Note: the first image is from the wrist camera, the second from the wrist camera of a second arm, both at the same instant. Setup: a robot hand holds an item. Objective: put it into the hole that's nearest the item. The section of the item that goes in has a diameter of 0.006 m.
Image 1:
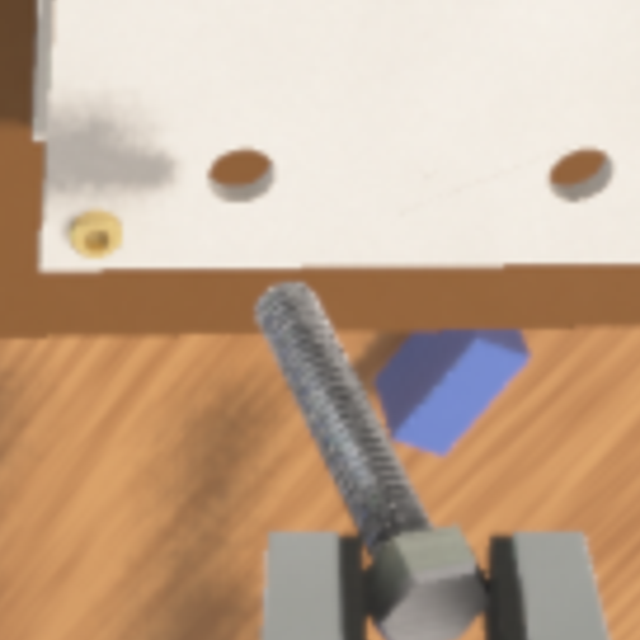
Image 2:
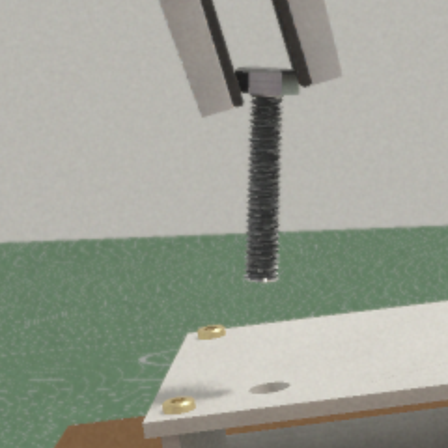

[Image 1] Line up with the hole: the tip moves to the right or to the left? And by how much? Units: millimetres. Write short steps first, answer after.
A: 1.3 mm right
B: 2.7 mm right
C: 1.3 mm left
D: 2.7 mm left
Tip at (283, 304), hole at (241, 176)
Gap along the axis ≈ 19.2 mm
Pushed straight in, it lands at (254, 175)
Its miss has a component of 12.5 px to the right
Scale that way ≈ 9.63 px/mm
Offset = 12.5 / 9.63 = 1.3 mm
=> C
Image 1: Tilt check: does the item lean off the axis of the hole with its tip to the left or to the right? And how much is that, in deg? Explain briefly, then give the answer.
Tip at (283, 304)
30 mm back along its center line: (406, 551)
If it were straight, that would be at (344, 565)
The difference has a component of 64.1 px to the right
At about 12.51 px/mm, that's 64.1 / 12.51 = 5.1 mm
Its tail end leans asin(5.1 / 30) = 10° that way, so its tip points to the left
=> Left, 10°
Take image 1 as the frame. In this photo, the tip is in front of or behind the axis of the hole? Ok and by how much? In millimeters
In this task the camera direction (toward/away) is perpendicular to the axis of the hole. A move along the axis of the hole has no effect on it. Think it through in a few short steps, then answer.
Image 1: tip at (283, 304), hole at (241, 176)
Image 2: tip at (261, 279), hole at (269, 387)
Let g be the gap along the axis, d the offset away from image 1's camera, and s the offset to the right in image 1
s ≈ 1.3 mm
In image 1 it looks 12.6 mm out along the axis: 0.65 g + 0.76 d = 12.6
In image 2 it looks 18.6 mm out along the axis: 0.97 g - 0.24 d + 0.04 s = 18.6
Solving: g = 19.2 mm, d = 0.2 mm
=> Behind, 0.2 mm
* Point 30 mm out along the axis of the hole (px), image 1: (288, 389)
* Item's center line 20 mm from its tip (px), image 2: (264, 163)
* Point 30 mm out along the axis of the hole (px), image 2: (244, 219)
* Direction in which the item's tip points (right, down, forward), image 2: [-0.06, 0.98, 0.17]
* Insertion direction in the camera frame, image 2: [0.11, 0.97, 0.21]
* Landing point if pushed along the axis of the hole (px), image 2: (276, 386)
